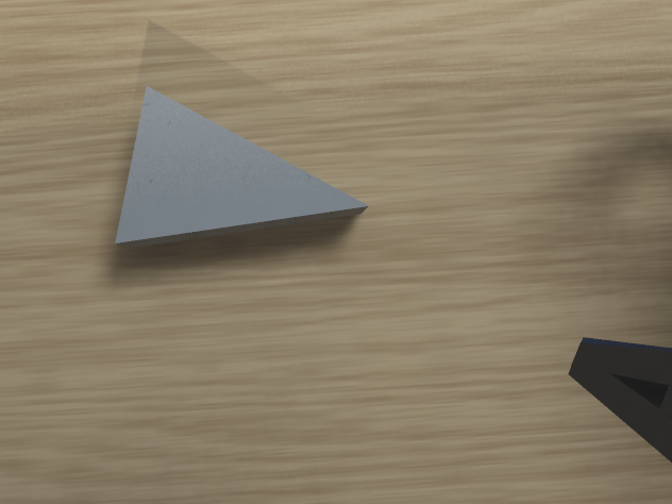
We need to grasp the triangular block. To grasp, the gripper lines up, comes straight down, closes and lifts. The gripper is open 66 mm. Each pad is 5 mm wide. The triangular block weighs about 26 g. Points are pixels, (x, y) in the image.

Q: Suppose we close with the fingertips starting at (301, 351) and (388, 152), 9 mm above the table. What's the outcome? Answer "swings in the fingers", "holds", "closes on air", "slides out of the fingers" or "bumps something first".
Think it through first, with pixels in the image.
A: Way in: clear.
The fingers overlap it by 9 mm from their tips.
Width at the pads: 1 mm
Once gripped, the pads press on it about 20° from head-on.
Weight: about 26 g
Center of mass: (212, 183), 45 mm horizontally from the middle of where it's gripped
The pads can hold that.
Answer: holds
